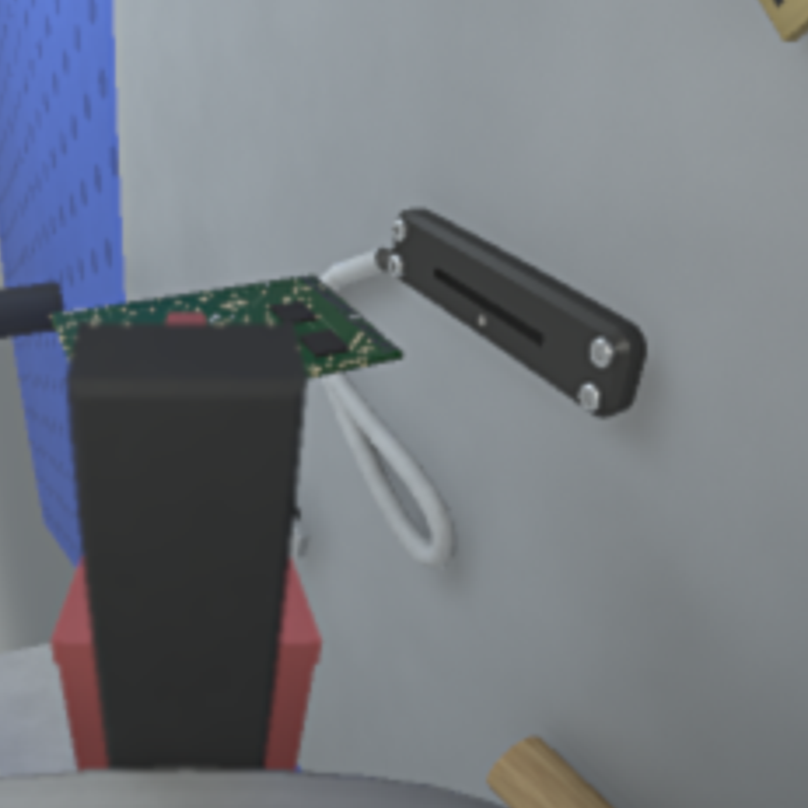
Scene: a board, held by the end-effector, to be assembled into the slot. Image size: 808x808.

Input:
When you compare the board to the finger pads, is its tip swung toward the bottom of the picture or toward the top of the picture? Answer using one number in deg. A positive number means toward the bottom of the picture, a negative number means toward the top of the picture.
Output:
-1
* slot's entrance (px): (485, 303)
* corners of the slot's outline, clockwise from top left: (434, 265), (544, 334), (541, 347), (433, 277)
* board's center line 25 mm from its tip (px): (246, 332)
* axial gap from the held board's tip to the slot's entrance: 34.3 mm
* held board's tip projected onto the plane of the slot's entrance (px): (479, 288)
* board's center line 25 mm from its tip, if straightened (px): (248, 332)
